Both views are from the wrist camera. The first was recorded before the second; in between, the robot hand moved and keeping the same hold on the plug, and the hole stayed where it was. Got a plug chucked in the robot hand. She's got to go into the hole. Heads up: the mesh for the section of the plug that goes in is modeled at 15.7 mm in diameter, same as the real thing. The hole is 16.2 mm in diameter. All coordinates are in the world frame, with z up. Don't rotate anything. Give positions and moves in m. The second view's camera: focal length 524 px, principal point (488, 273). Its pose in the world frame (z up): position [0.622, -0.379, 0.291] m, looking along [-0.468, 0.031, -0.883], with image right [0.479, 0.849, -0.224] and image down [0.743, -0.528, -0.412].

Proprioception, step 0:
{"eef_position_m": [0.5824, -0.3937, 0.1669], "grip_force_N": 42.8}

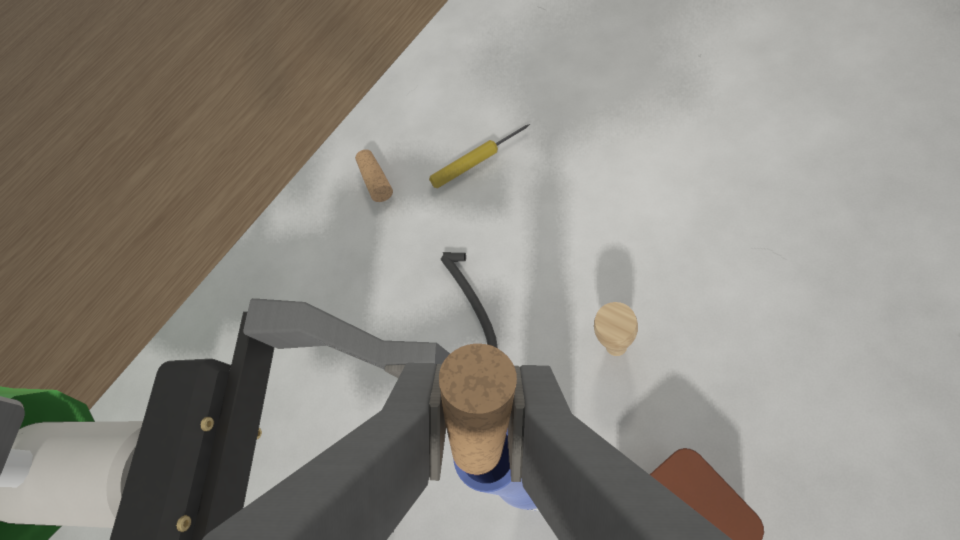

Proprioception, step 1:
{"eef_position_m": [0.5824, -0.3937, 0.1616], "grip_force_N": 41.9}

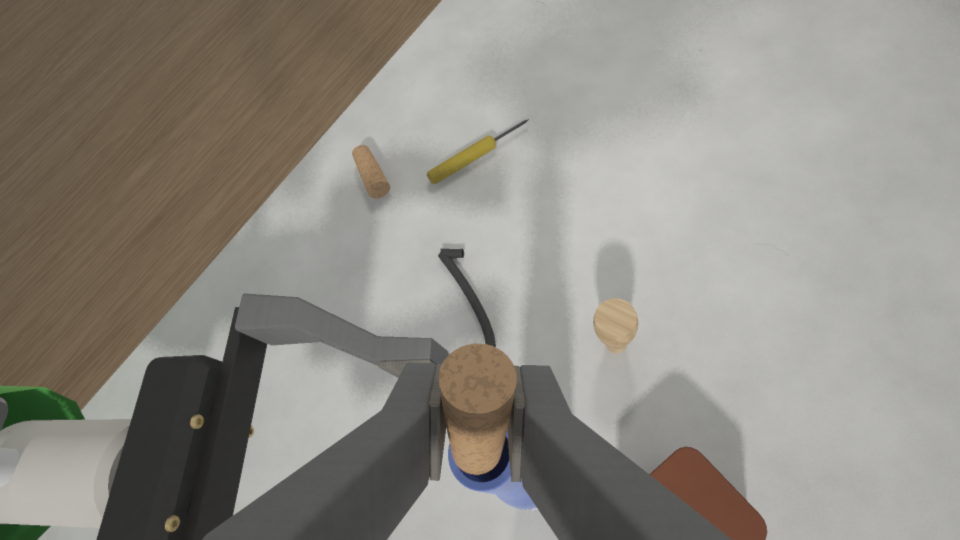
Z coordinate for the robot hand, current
0.1616 m

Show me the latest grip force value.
41.9 N

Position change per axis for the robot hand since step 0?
[0.0000, 0.0000, -0.0053]
